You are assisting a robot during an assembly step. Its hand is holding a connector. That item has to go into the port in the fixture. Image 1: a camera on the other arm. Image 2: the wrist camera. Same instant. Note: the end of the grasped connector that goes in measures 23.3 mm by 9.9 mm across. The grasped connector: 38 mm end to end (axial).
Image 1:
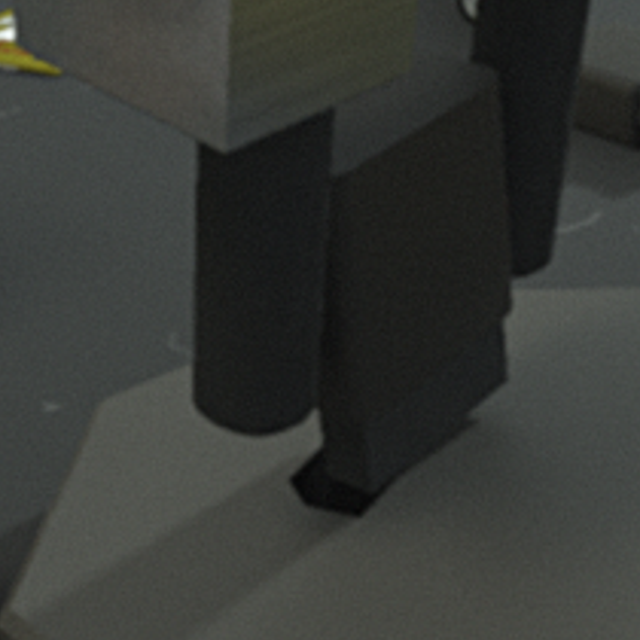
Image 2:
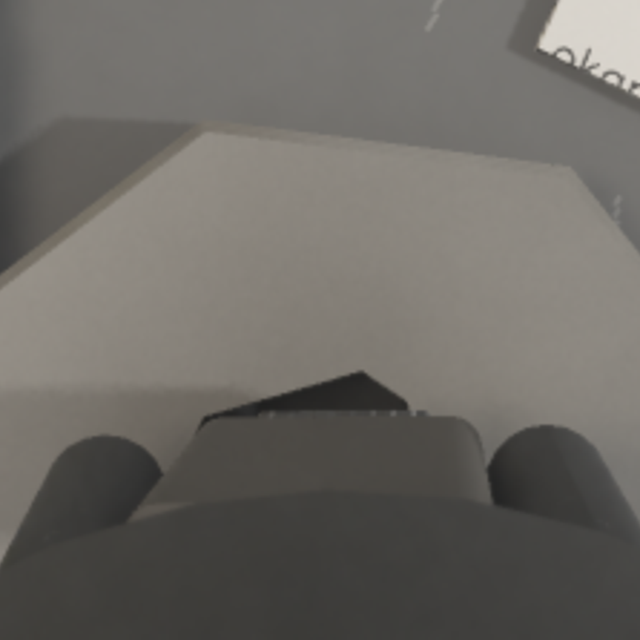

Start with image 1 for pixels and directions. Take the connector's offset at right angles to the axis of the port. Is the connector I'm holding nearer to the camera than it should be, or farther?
It's farther than it should be.

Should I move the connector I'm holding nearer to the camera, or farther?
I should move it nearer.

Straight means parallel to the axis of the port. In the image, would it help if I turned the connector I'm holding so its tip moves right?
No

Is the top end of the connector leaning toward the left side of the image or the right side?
Left side

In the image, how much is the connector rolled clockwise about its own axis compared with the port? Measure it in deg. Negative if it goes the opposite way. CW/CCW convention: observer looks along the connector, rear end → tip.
14

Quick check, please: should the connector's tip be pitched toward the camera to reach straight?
Yes

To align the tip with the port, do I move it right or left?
left

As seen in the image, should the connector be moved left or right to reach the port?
Left
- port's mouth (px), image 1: [369, 449]
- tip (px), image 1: [407, 422]
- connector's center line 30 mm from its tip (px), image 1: [381, 177]
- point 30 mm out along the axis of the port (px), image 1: [354, 189]
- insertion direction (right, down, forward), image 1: [0.00, 0.91, 0.41]
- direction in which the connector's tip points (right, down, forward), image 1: [0.04, 0.86, 0.51]
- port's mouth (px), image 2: [296, 445]
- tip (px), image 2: [345, 462]
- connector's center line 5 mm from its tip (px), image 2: [341, 475]
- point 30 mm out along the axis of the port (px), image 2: [298, 526]
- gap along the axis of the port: 1.5 mm
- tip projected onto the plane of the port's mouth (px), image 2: [344, 458]
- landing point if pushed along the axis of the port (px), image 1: [408, 434]

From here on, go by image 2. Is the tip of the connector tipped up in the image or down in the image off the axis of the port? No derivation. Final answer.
up
